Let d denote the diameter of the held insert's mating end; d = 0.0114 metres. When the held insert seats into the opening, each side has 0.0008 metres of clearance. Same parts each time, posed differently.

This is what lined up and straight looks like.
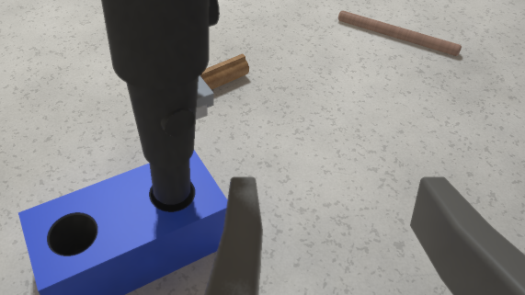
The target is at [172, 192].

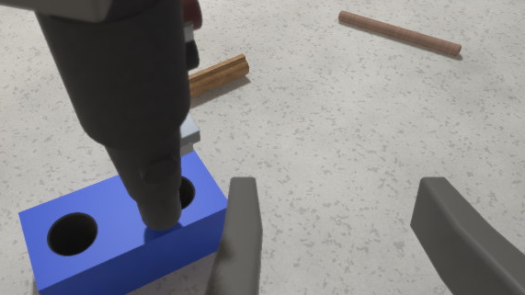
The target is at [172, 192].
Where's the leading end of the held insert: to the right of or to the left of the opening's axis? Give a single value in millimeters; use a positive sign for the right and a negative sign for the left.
-3.7
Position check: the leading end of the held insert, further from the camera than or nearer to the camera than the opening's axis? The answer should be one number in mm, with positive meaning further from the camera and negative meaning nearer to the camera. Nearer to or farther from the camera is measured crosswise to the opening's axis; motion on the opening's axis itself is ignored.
-10.0
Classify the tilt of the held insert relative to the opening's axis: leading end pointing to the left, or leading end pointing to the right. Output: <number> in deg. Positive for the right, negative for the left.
3
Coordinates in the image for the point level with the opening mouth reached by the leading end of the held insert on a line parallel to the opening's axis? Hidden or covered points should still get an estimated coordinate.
[162, 222]

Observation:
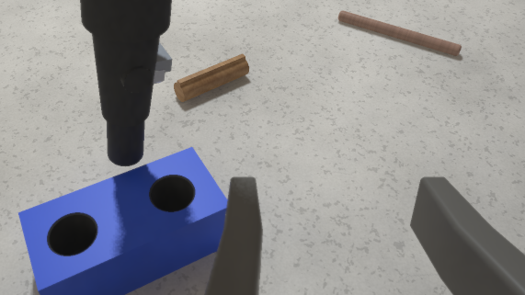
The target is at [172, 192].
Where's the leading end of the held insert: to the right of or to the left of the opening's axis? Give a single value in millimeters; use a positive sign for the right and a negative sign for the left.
-12.6
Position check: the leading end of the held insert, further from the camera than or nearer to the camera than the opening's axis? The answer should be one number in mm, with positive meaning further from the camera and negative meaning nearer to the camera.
15.9
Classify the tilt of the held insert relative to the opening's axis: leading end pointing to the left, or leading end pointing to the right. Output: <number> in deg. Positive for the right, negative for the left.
-7
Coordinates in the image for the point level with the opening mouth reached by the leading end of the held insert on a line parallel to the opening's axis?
[126, 159]
